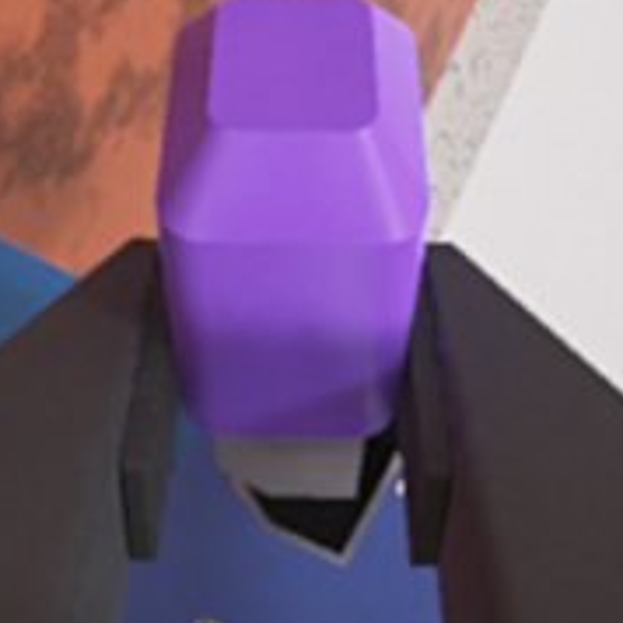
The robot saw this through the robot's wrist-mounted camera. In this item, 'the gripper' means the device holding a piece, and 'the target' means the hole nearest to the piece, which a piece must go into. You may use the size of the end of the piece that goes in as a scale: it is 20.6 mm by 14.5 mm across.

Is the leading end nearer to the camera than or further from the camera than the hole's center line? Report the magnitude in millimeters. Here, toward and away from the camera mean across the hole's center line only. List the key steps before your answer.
Leading end at [287, 412], hole at [326, 453]
Gap along the axis ≈ 8.3 mm
Pushed straight in, it lands at [292, 440]
Its miss has a component of 18.7 px further from the camera
Scale that way ≈ 7.82 px/mm
Offset = 18.7 / 7.82 = 2.4 mm
So: Further, 2.4 mm
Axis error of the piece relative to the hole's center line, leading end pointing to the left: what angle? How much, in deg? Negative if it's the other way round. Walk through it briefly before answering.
Leading end at [287, 412]
50 mm back along its center line: [293, 89]
If it were straight, that would be at [234, 130]
The difference has a component of 65.4 px to the right
At about 13.72 px/mm, that's 65.4 / 13.72 = 4.8 mm
Its tail end leans asin(4.8 / 50) = 6° that way, so its leading end points to the left
So: +6
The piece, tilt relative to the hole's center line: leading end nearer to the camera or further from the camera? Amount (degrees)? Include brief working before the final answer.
Leading end at [287, 412]
50 mm back along its center line: [293, 89]
If it were straight, that would be at [234, 130]
The difference has a component of 34.4 px further from the camera
At about 10.48 px/mm, that's 34.4 / 10.48 = 3.3 mm
Its tail end leans asin(3.3 / 50) = 4° that way, so its leading end points nearer to the camera
So: Nearer, 4 degrees
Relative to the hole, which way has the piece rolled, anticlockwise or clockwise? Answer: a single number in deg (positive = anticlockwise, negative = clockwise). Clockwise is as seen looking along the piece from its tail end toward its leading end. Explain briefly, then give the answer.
Across its leading end, its midline runs from [221, 410] to [353, 412]
Matched to the hole, that would run from [230, 385] to [346, 439]
So it's rolled about 27° anticlockwise
So: +27
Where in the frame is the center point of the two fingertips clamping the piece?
[290, 284]
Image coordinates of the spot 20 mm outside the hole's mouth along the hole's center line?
[317, 381]
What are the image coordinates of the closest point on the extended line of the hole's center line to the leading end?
[322, 426]
